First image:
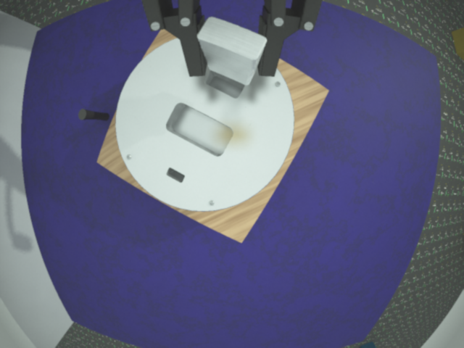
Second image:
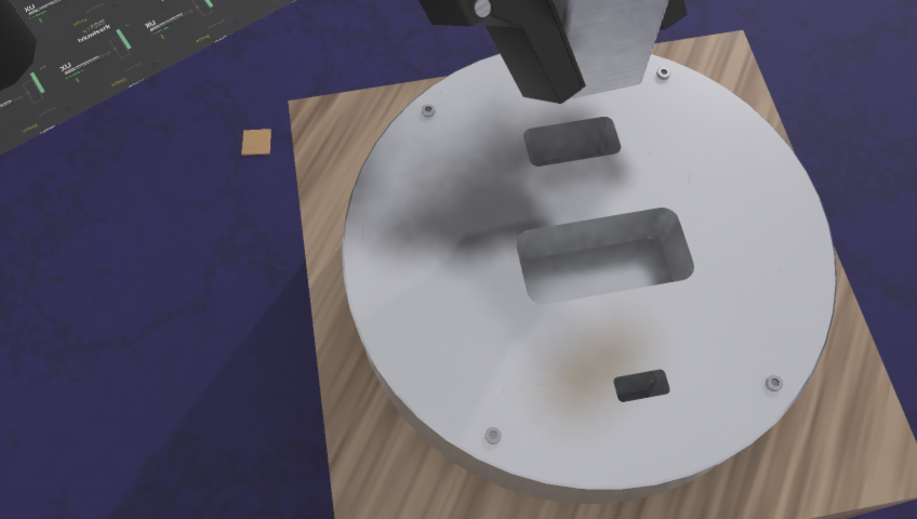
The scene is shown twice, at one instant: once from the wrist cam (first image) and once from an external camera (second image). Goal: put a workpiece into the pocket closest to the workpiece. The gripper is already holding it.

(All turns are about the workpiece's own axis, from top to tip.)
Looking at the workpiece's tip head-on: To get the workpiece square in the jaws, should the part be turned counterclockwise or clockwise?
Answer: clockwise

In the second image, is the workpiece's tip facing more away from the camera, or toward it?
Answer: away
